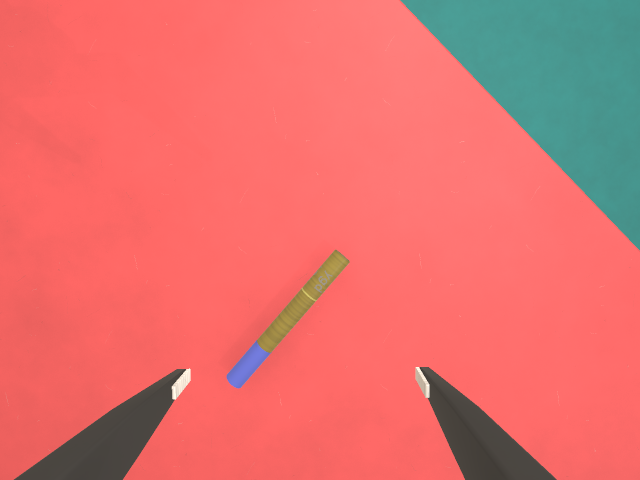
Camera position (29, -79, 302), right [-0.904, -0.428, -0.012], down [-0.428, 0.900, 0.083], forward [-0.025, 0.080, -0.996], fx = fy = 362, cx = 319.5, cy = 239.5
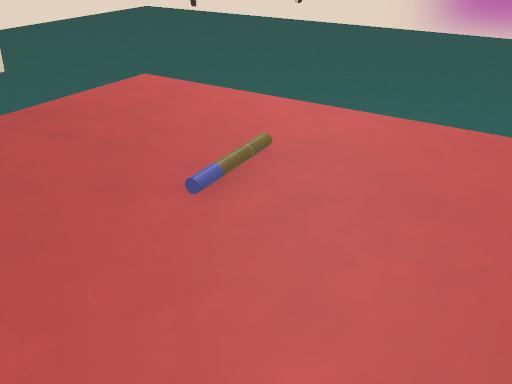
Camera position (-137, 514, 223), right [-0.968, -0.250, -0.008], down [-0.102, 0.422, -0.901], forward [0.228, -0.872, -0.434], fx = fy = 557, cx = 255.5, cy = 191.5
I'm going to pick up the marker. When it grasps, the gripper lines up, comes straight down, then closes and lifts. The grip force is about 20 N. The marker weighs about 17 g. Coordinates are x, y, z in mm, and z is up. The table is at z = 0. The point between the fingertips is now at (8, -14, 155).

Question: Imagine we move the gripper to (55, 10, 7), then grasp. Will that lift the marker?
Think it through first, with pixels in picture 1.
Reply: Open fingertips: (192, 294) and (305, 293)
Their height above the table: 7 mm
Way in: a finger hits the marker at (307, 298).
Answer: No

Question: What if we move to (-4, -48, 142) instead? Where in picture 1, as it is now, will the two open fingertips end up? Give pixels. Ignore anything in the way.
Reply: (256, 306) and (466, 304)

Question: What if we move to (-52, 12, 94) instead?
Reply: (302, 407) and (460, 406)

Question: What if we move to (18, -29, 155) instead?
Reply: (183, 331) and (410, 329)

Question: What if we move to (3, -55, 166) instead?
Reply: (234, 297) and (481, 294)
